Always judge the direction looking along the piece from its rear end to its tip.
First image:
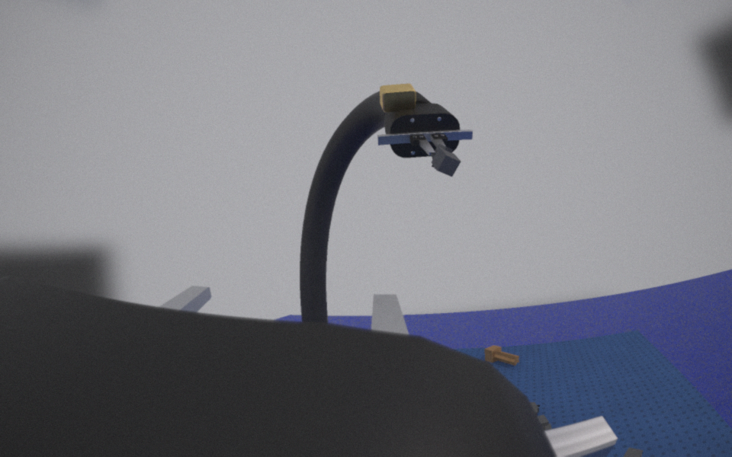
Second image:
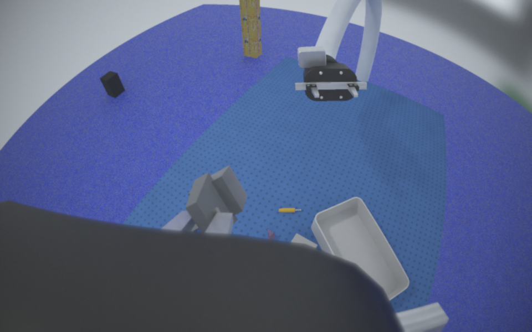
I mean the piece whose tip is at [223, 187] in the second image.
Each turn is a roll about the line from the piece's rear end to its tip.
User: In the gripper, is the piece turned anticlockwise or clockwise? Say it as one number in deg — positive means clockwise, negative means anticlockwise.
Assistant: -27.6

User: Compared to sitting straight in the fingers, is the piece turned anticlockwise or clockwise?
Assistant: Anticlockwise
